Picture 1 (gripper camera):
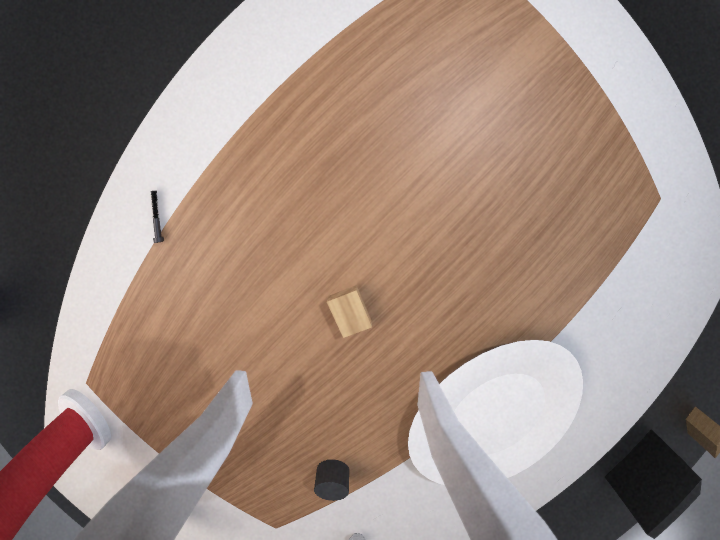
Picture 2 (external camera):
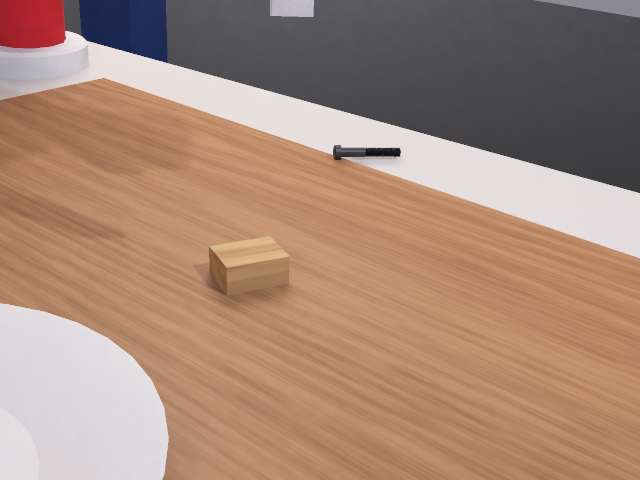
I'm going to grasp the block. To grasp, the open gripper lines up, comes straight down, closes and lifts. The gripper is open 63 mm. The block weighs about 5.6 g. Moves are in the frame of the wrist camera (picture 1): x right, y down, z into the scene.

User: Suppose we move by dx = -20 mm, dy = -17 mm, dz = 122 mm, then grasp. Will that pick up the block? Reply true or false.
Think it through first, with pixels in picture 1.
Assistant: Open fingertips: [278, 306] and [362, 306]
Their height above the table: 3 mm
Way in: a finger hits the block at [363, 321].
Answer: false

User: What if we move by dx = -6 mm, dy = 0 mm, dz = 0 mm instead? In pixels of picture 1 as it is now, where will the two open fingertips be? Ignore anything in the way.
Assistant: [235, 387] and [402, 390]

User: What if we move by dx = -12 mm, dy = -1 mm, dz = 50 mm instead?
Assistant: [260, 350] and [378, 351]

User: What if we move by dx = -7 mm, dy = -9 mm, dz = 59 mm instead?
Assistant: [273, 334] and [387, 334]

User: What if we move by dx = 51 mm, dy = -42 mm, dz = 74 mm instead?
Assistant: [376, 273] and [478, 272]
